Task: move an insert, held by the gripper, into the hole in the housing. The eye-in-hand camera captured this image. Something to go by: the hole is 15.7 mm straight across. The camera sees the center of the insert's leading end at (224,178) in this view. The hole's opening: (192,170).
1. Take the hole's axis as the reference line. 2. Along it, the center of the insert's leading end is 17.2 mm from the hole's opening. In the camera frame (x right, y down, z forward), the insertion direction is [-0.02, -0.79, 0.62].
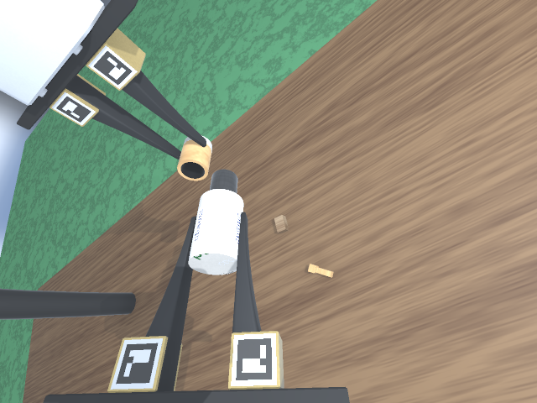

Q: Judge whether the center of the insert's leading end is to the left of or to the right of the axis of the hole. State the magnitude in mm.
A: Right, 20 mm
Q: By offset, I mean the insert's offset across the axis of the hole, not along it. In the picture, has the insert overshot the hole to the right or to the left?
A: It has overshot to the right.
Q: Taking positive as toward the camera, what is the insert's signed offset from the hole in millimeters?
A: +17 mm
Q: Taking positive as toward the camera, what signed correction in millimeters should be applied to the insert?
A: -17 mm
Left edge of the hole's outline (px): (180,168)
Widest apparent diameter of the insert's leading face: 25 px
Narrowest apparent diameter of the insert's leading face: 17 px
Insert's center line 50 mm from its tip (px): (215,254)
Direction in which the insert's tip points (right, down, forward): [-0.02, -0.79, 0.62]
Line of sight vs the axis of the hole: 47°
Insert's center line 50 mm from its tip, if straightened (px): (215,254)
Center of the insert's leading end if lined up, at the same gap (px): (188,190)
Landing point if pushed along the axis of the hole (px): (227,158)
